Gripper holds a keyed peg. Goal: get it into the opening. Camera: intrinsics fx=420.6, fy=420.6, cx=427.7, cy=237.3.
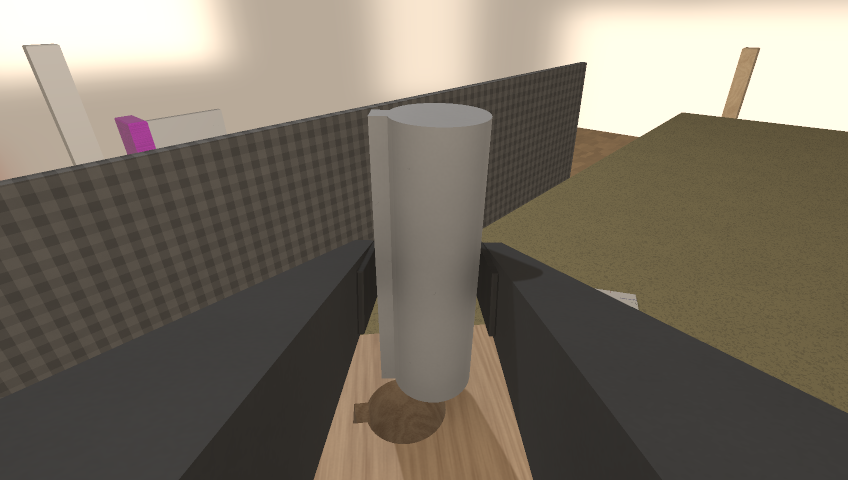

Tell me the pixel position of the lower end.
[432, 371]

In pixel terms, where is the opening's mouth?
[406, 408]

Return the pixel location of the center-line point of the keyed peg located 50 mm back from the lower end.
[435, 254]

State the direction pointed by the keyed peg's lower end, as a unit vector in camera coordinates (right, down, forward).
[-0.02, 0.87, 0.49]

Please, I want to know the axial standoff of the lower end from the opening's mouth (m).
0.010 m

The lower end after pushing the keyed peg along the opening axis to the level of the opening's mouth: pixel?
[432, 391]

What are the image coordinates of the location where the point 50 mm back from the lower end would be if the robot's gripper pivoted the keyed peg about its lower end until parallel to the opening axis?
[429, 253]

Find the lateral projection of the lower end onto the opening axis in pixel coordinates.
[404, 388]

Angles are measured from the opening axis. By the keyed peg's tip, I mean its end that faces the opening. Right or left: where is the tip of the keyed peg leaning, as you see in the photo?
left

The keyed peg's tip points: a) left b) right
a

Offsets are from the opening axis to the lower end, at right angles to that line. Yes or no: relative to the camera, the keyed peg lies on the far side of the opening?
Yes

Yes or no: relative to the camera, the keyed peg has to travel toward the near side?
Yes

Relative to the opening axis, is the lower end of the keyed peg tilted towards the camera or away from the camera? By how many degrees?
Away, 1°

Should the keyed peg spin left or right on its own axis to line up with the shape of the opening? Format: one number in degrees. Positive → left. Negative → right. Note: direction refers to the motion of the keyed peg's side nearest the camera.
-7

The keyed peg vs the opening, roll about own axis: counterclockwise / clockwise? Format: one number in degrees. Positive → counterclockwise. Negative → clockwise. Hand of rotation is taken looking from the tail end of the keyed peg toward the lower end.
-7
